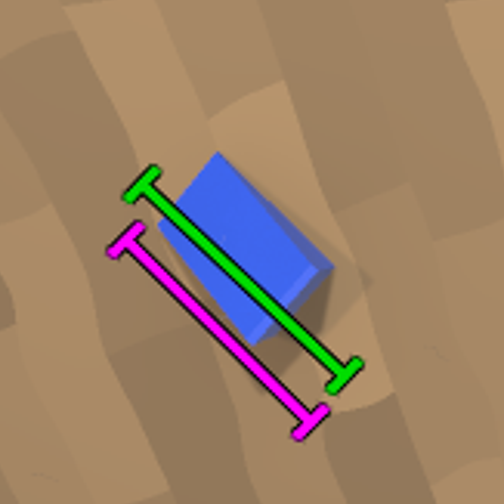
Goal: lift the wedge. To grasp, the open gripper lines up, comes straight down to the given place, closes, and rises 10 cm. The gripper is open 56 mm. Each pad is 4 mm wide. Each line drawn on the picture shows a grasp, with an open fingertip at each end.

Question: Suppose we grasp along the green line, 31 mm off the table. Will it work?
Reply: No.
